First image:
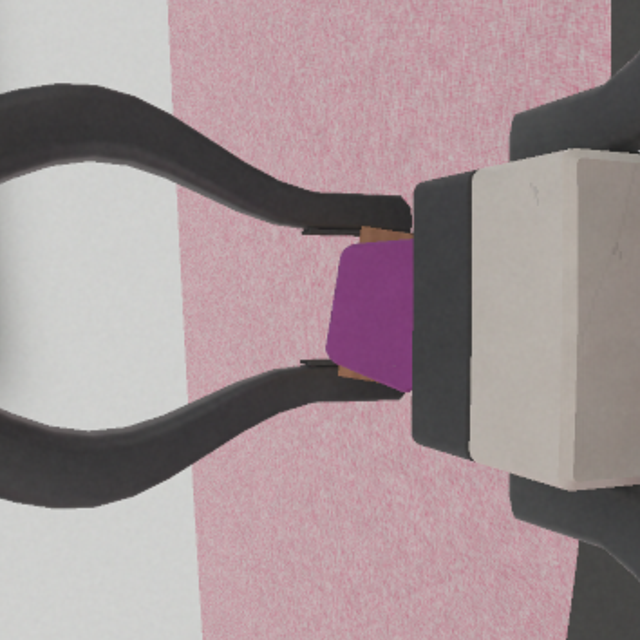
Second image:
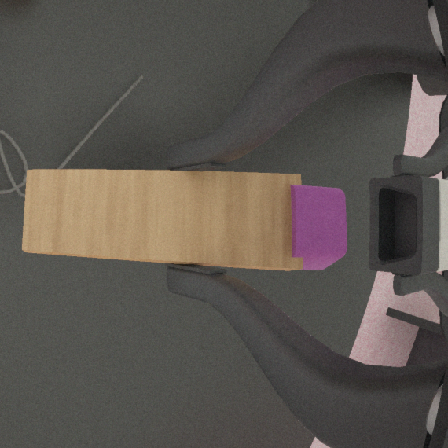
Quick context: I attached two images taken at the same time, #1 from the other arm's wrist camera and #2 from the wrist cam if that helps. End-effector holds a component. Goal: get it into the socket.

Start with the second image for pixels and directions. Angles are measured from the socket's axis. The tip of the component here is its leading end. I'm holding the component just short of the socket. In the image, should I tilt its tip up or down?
Up
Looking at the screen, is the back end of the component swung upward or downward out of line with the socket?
upward
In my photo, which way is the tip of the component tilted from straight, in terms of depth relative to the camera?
Toward the camera
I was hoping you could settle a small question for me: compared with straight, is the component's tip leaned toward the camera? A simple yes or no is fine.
Yes
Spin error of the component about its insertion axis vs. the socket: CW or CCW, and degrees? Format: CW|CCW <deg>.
CCW 8.3
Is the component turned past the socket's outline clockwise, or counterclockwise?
counterclockwise
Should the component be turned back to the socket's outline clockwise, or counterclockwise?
clockwise
